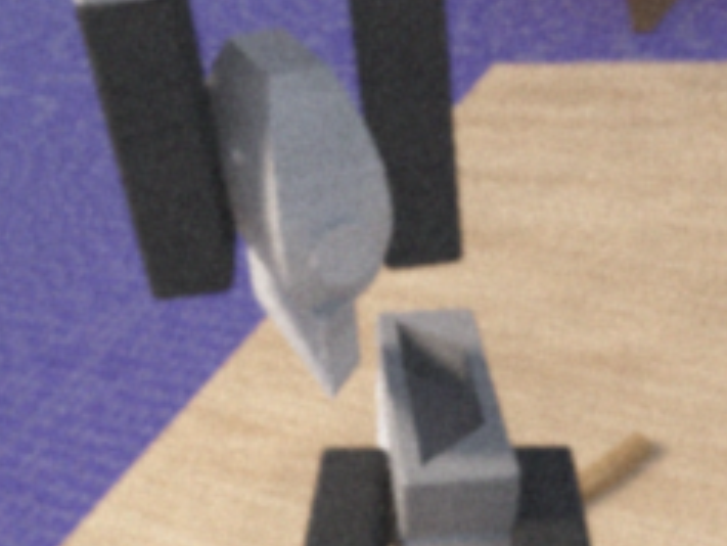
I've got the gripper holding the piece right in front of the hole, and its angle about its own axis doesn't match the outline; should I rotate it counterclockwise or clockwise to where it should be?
Rotate it 19.7° clockwise.
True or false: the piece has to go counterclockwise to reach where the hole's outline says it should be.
False.
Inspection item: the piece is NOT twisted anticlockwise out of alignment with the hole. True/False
False
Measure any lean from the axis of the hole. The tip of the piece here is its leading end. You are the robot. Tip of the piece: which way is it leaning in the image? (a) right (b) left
a
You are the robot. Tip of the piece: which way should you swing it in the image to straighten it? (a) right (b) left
b
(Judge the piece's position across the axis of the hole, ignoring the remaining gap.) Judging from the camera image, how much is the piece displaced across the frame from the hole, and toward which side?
17.6 mm toward the left
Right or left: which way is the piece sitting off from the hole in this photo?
left
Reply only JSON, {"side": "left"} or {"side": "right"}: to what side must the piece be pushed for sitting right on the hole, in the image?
{"side": "right"}
